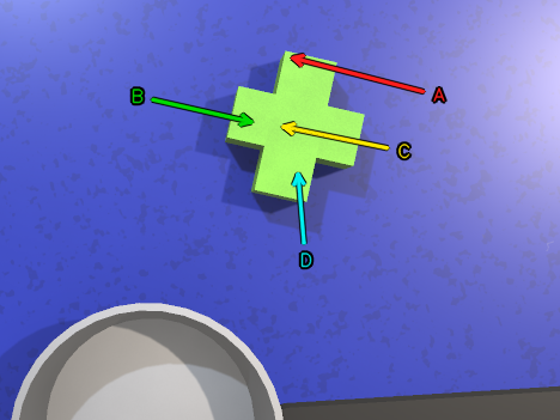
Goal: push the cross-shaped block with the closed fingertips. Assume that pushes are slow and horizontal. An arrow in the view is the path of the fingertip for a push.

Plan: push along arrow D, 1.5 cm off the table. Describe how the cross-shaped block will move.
It slides along with almost no turn.

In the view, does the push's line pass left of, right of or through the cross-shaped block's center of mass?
Through it

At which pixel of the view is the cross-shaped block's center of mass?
(292, 128)

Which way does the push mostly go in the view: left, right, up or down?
up

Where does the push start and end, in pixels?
From (303, 242) to (298, 174)
